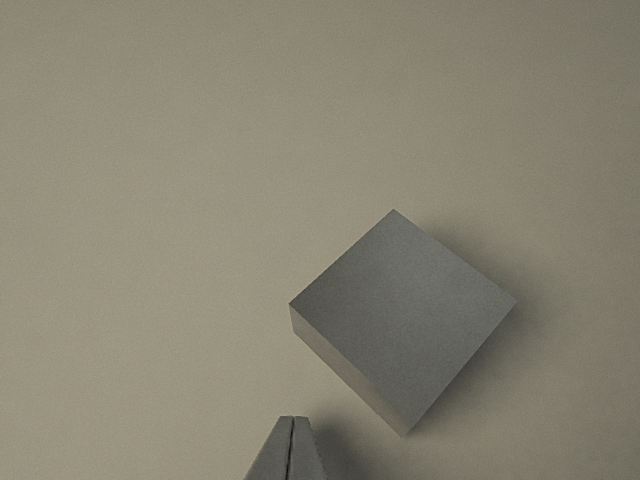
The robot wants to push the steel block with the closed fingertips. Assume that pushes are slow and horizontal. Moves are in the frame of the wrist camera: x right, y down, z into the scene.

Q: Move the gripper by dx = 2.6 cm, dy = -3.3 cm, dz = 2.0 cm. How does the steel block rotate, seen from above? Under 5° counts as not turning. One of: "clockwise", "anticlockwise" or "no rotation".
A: clockwise

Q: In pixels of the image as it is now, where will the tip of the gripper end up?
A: (375, 301)

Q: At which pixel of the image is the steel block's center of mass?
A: (397, 317)

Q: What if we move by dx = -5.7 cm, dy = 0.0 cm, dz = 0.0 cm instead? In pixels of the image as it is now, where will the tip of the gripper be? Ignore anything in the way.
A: (96, 426)

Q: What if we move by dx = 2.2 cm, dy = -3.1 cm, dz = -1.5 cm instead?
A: (379, 330)
